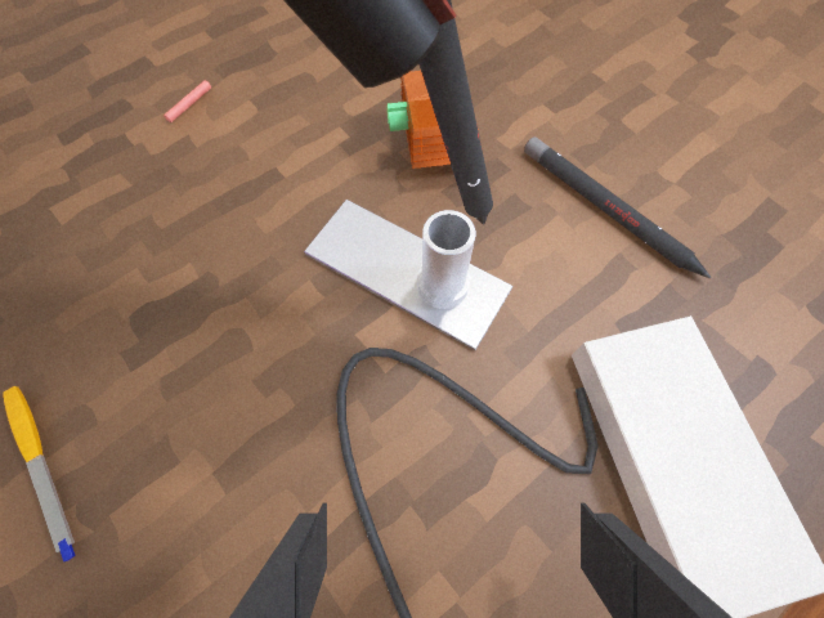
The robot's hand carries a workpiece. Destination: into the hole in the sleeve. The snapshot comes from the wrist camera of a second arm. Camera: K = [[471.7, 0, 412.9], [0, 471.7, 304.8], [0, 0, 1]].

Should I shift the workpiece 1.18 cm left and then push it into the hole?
Not yet. Tilt the workpiece's back end 14° right and 7° away from the camera, pivoting on its bottom. Then make that move, and slide it straight in.
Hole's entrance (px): (449, 231)
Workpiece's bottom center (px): (483, 223)
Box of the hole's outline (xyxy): [428, 214, 470, 249]
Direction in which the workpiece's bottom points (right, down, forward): [0.26, 0.33, 0.91]
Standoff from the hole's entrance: 1.02 cm
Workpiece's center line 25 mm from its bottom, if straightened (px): (494, 177)
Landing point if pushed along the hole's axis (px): (480, 238)
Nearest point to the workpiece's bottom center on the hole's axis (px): (451, 215)
